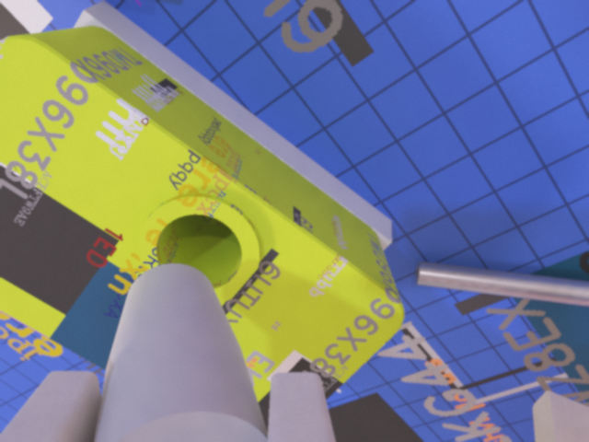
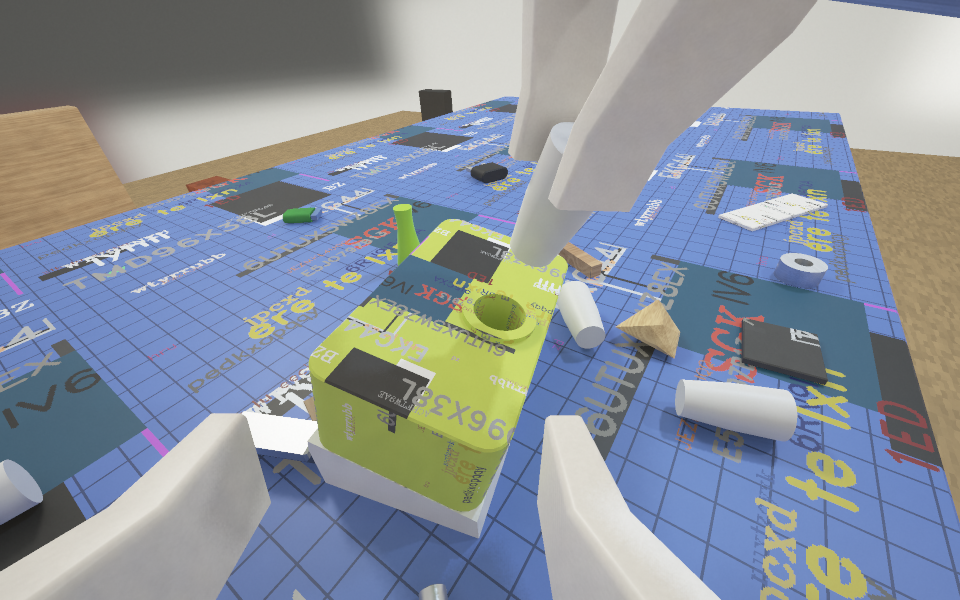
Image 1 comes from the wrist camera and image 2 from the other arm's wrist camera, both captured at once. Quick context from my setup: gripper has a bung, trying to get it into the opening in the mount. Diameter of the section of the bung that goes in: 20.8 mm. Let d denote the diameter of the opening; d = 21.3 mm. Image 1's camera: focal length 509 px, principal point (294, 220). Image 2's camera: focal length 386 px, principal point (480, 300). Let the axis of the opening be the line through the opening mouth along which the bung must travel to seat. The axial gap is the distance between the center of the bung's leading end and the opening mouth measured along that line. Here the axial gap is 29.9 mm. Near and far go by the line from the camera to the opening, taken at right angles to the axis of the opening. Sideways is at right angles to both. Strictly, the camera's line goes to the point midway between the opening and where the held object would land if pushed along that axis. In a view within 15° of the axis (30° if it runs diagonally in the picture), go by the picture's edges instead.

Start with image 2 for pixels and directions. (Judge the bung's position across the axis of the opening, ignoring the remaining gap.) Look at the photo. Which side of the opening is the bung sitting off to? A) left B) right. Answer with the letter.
B
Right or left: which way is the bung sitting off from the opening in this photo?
right
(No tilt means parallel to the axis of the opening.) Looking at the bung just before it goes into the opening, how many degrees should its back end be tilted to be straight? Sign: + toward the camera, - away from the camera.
-12.1°
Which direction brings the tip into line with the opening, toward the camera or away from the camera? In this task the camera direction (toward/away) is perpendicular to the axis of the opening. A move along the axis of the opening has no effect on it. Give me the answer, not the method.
toward
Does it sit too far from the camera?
Yes.
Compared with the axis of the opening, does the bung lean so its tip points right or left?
left
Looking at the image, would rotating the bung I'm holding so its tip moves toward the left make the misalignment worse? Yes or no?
Yes
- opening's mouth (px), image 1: (199, 253)
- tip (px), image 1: (171, 302)
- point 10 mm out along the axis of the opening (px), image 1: (191, 273)
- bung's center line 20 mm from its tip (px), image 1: (176, 369)
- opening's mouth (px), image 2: (499, 311)
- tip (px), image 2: (532, 248)
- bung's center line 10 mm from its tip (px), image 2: (543, 228)
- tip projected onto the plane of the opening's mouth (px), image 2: (511, 310)
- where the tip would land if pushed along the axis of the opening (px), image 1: (198, 235)
